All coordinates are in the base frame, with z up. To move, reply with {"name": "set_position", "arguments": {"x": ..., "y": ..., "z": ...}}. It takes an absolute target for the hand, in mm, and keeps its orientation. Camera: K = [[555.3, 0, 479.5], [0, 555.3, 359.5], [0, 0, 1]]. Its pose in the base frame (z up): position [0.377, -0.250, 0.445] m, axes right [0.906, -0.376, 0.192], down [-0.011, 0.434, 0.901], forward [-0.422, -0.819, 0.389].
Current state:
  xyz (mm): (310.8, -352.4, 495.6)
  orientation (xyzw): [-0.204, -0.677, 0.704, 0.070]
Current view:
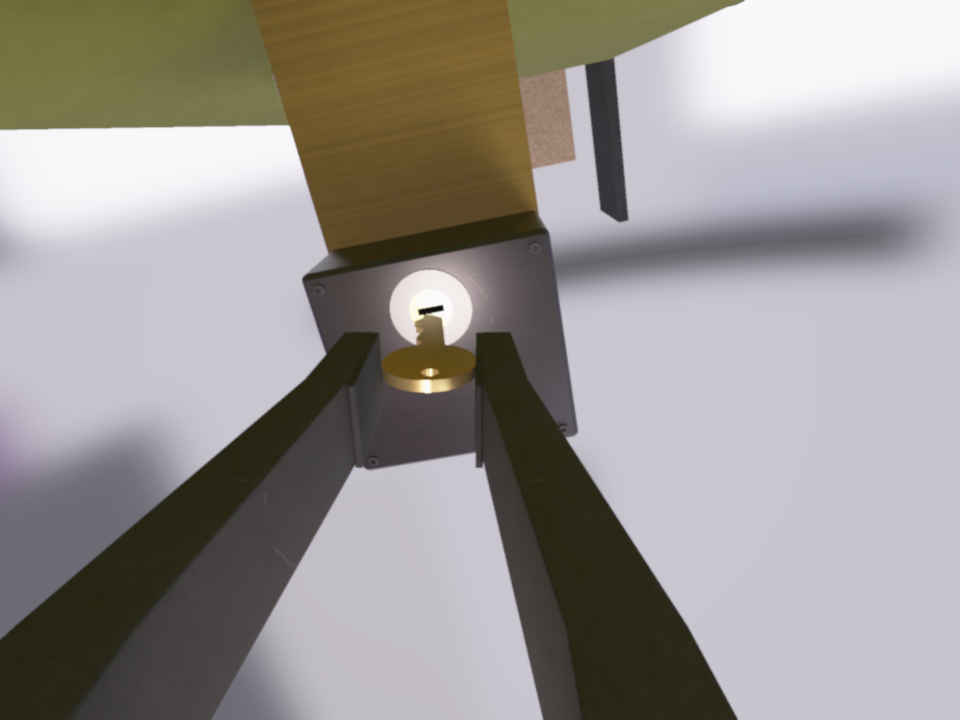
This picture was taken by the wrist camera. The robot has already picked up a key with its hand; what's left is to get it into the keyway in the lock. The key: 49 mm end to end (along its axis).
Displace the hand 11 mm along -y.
{"name": "set_position", "arguments": {"x": 310.8, "y": -363.4, "z": 495.6}}
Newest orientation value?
[-0.204, -0.677, 0.704, 0.070]
